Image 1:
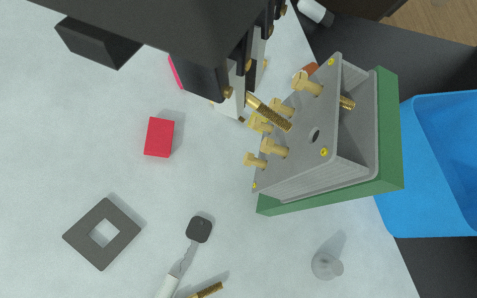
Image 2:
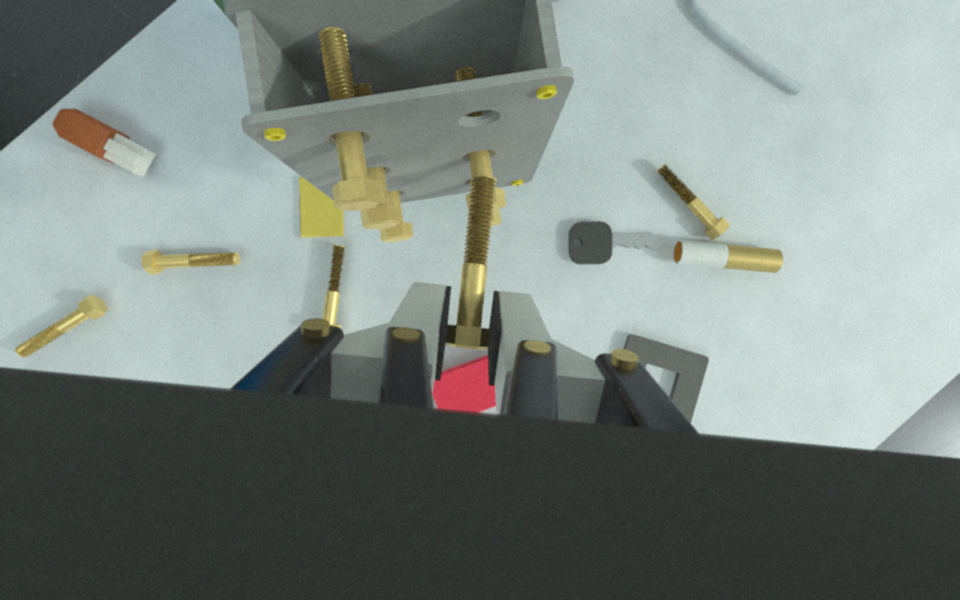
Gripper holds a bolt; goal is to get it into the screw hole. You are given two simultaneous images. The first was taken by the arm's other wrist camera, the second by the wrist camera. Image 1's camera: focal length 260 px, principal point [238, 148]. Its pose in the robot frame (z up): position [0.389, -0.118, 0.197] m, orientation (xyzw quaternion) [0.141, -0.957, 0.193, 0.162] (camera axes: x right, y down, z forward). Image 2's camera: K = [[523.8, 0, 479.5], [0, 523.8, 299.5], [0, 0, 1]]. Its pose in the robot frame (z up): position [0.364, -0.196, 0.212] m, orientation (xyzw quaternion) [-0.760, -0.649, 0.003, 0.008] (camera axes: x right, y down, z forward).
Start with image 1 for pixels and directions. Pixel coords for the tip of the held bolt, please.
[289, 128]
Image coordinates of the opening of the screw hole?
[313, 135]
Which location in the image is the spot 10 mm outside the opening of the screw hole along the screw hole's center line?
[297, 128]
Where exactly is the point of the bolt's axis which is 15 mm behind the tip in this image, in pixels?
[266, 111]
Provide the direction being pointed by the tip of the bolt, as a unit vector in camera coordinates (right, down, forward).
[0.82, 0.55, 0.16]
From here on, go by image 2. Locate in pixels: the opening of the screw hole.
[479, 118]
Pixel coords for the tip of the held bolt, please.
[484, 177]
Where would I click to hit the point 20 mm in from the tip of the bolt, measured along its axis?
[475, 263]
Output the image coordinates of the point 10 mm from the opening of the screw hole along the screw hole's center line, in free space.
[486, 162]
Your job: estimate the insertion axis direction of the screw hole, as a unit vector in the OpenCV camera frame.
[-0.16, -0.99, 0.02]
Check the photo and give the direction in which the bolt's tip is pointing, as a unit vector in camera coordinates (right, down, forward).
[0.10, -0.99, 0.04]
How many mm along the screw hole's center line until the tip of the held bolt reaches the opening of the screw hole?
12.3 mm
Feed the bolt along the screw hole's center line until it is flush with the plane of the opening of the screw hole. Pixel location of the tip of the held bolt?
[475, 125]
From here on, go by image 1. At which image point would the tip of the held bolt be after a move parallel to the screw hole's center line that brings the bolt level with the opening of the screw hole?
[309, 136]
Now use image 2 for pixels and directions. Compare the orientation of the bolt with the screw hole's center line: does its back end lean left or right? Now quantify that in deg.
15° left
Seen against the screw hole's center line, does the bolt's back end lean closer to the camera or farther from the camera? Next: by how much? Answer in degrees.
2° closer
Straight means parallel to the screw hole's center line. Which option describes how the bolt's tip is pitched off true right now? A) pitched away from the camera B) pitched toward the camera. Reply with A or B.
A
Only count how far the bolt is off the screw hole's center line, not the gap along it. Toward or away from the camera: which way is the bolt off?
Away from the camera
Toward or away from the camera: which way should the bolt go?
Toward the camera
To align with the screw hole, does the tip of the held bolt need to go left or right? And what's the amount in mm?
1.1 mm right
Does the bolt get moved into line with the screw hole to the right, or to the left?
right
